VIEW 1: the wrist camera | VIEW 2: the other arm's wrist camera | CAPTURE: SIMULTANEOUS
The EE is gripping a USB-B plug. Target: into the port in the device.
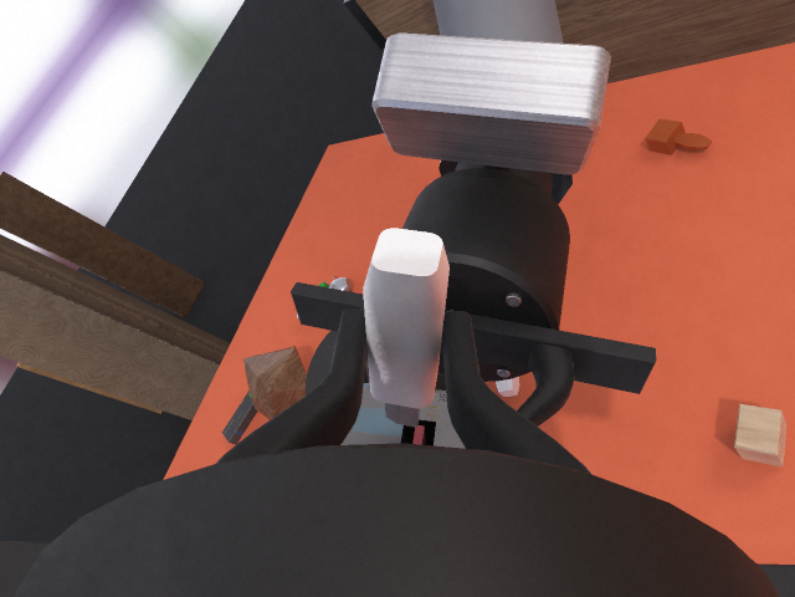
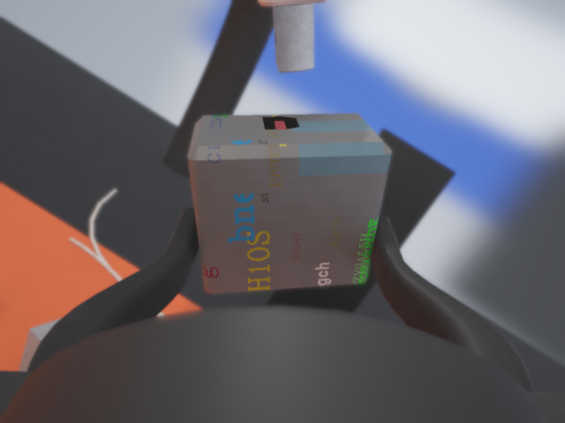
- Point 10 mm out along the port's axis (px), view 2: (281, 77)
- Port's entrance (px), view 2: (280, 122)
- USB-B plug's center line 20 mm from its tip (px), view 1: (405, 358)
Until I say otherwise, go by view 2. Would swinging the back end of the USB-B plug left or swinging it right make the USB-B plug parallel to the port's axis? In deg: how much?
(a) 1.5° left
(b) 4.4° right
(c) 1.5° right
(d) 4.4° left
b
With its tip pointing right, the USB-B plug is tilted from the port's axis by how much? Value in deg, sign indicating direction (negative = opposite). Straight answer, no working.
4.4
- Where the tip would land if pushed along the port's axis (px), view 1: (407, 433)
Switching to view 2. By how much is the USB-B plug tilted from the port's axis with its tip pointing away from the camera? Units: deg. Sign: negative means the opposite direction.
0.8
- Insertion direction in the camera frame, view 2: [-0.02, 0.85, 0.53]
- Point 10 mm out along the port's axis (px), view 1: (416, 415)
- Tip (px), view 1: (404, 408)
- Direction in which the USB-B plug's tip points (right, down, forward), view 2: [0.05, 0.84, 0.54]
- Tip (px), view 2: (294, 67)
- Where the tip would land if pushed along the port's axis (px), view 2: (292, 122)
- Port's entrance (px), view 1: (418, 436)
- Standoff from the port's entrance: 0.0120 m
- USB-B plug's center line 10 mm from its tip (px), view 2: (292, 14)
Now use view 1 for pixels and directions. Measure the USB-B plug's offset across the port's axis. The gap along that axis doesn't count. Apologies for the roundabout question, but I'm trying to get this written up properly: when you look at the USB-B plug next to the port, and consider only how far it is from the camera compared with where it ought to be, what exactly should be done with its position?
Move it closer to the camera
